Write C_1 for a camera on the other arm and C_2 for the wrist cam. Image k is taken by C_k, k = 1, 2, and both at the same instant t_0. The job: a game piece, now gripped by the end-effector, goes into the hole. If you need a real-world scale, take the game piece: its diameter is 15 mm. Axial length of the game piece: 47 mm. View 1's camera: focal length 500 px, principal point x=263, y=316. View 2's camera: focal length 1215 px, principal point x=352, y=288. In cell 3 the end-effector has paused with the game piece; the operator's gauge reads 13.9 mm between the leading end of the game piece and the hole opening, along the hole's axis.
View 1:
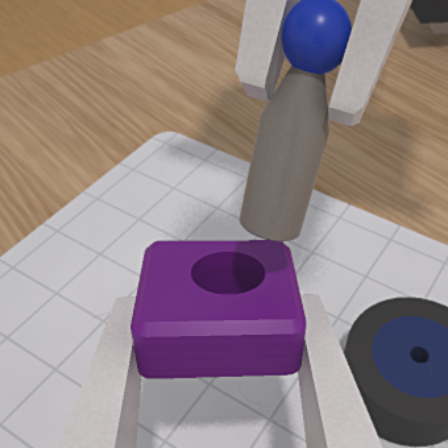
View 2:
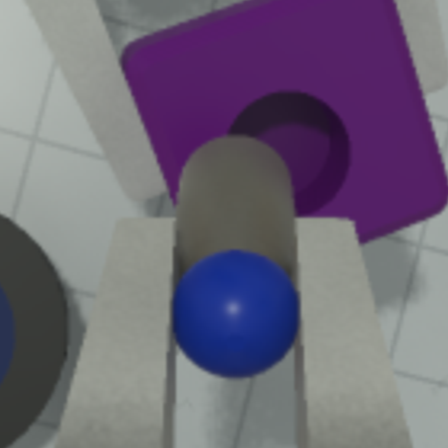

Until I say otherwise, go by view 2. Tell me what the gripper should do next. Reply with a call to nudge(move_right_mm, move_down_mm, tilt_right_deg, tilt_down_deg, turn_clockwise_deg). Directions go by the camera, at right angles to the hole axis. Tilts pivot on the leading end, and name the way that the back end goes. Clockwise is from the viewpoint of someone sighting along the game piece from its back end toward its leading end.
nudge(9.7, -1.5, 9, -7, 0)
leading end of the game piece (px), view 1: x=269, y=227
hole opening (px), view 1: x=228, y=271
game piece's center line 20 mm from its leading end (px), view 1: x=290, y=142
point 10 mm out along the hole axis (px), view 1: x=228, y=237
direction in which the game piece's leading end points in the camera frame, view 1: [-0.21, 0.80, 0.56]
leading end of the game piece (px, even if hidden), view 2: x=235, y=188
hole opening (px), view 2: x=287, y=155
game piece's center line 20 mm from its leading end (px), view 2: x=235, y=242
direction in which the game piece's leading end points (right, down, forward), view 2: [-0.09, -0.40, 0.91]
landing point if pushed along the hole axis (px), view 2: x=221, y=168
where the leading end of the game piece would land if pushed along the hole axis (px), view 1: x=266, y=275
